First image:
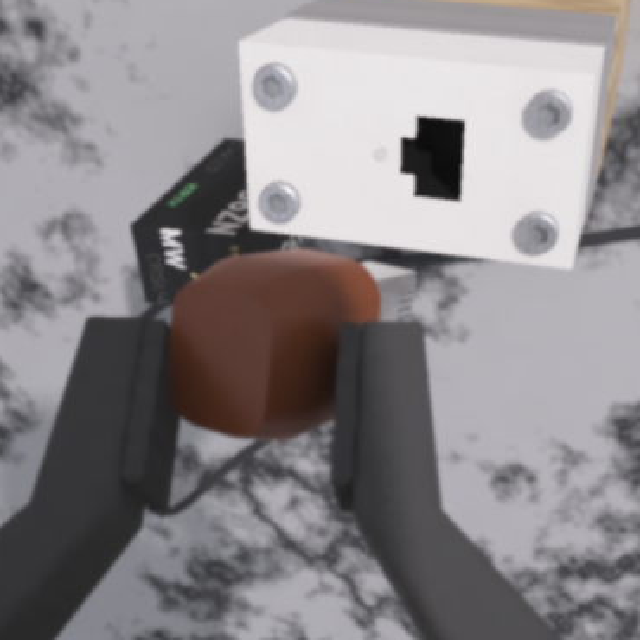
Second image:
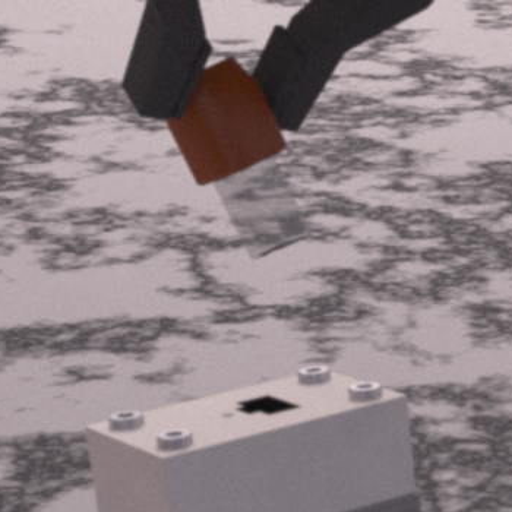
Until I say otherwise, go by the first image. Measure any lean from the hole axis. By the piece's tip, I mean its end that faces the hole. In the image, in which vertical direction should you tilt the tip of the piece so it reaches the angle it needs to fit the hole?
Up
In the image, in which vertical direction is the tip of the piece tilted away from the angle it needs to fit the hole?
Down
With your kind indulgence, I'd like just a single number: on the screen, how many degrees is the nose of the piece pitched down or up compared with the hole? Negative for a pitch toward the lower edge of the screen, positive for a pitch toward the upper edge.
-16°
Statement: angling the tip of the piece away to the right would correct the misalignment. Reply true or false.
false
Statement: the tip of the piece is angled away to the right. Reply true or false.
true
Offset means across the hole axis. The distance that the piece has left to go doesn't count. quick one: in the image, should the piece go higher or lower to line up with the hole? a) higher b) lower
a
